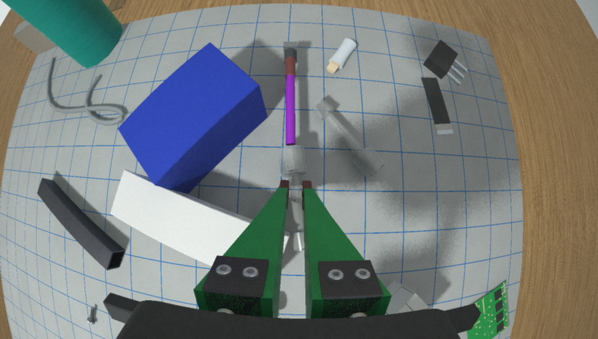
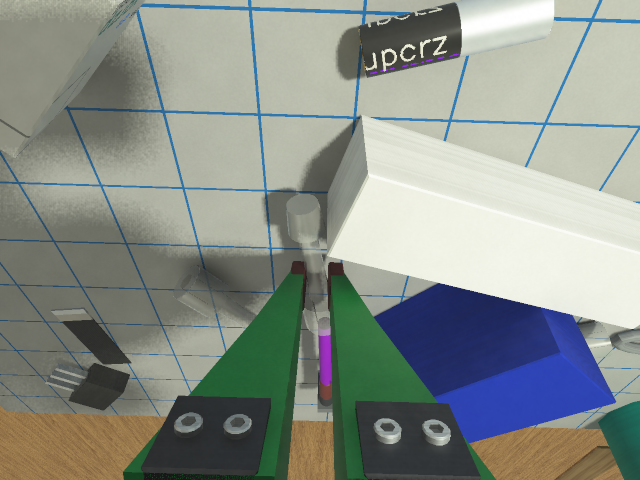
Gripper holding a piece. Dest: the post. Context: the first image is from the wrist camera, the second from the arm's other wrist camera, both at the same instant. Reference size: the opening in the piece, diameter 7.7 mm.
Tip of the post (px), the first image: (290, 144)
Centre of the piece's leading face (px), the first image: (290, 148)
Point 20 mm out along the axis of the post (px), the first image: (290, 172)
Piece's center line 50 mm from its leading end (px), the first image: (299, 219)
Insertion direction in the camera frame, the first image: [-0.01, -0.98, 0.20]
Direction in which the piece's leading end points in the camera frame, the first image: [-0.12, -0.97, 0.19]
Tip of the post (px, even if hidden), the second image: (325, 323)
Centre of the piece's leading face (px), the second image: (324, 319)
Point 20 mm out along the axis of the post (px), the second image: (324, 297)
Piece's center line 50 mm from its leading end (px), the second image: (310, 245)
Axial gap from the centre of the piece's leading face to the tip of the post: 2.9 mm
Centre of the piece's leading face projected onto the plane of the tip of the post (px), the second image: (324, 322)
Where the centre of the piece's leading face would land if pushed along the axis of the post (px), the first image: (290, 144)
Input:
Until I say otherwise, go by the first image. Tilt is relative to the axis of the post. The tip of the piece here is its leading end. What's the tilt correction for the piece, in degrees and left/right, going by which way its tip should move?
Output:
6° right
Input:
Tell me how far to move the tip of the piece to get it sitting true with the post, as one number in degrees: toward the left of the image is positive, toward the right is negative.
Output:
-6°
